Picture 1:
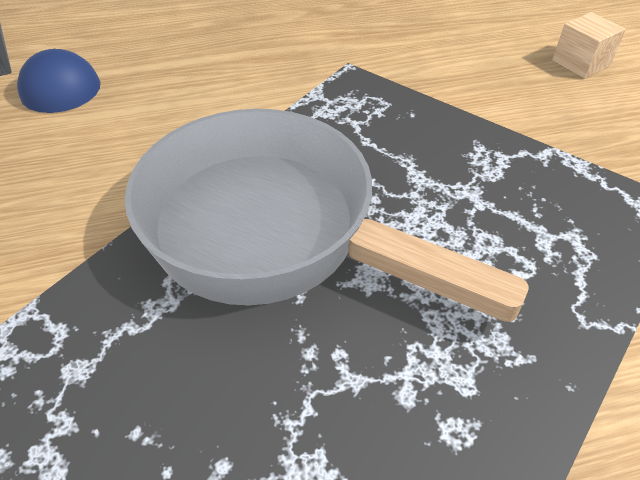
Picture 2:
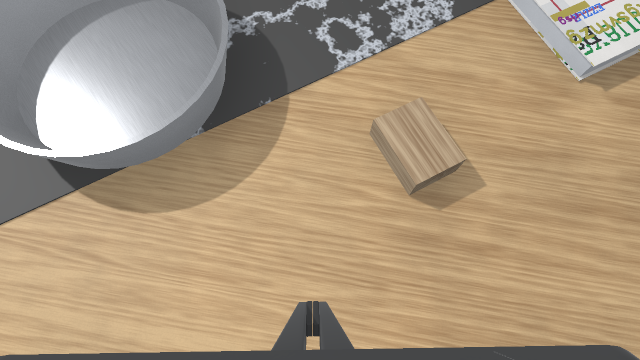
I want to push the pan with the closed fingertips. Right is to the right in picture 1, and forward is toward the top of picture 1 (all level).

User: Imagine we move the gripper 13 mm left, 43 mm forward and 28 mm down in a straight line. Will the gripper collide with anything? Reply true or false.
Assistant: false
